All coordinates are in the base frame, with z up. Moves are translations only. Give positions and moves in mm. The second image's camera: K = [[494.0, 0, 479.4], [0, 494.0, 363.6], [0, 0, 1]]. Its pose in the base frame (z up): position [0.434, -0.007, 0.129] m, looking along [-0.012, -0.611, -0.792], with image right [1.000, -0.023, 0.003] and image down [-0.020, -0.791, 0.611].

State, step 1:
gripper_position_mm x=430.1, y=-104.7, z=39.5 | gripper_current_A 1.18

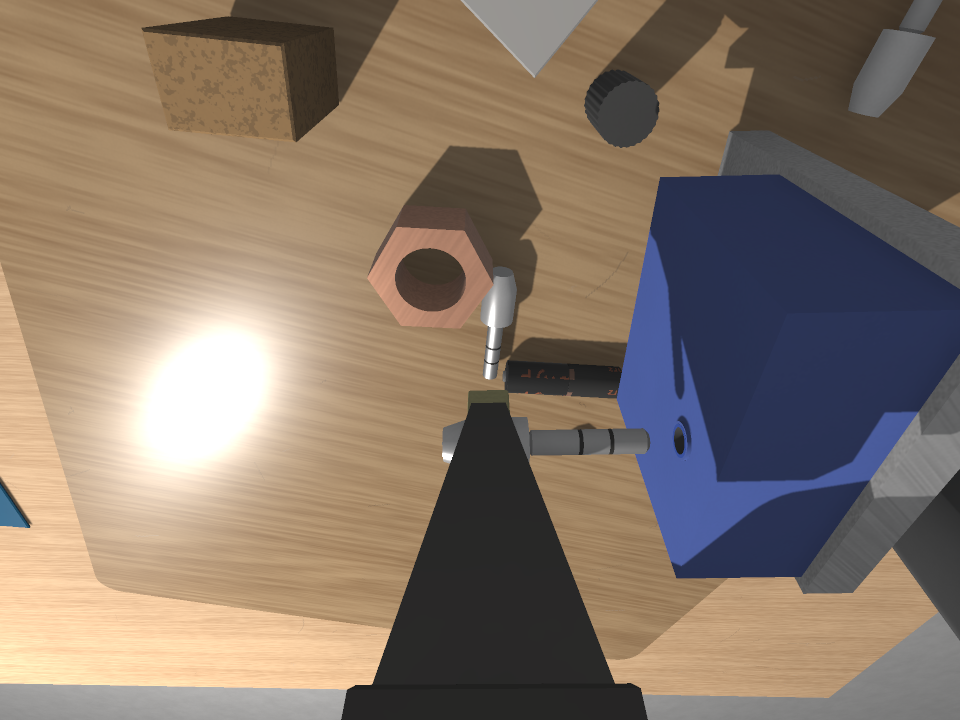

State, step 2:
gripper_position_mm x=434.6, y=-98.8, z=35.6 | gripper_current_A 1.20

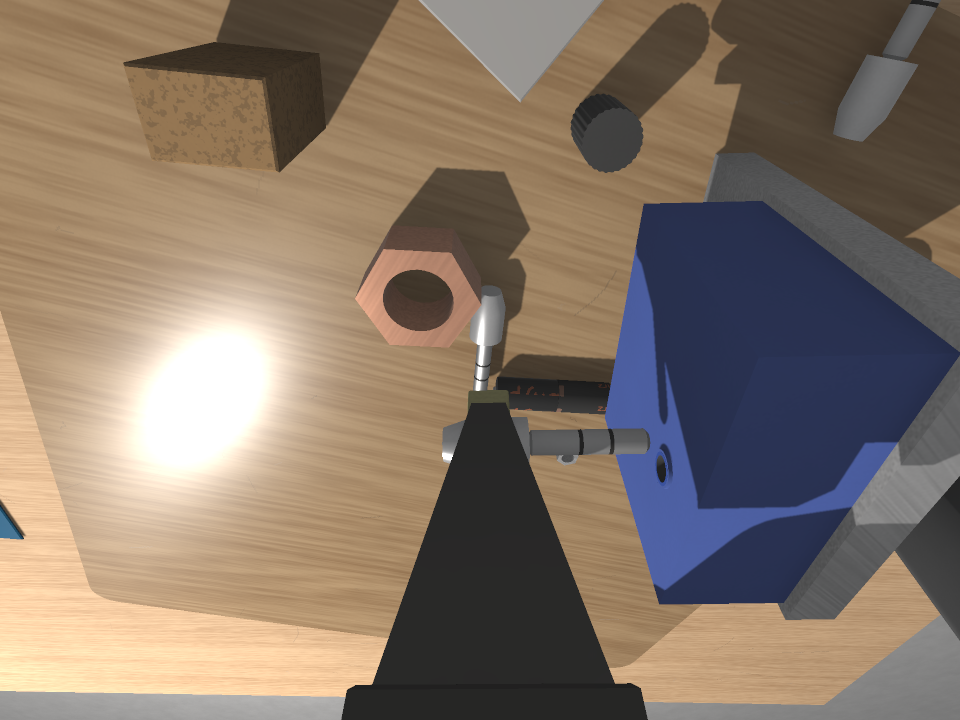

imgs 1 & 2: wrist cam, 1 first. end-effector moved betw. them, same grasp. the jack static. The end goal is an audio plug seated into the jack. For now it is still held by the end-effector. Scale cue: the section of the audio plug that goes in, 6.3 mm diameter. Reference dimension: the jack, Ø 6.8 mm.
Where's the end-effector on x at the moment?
434.6 mm
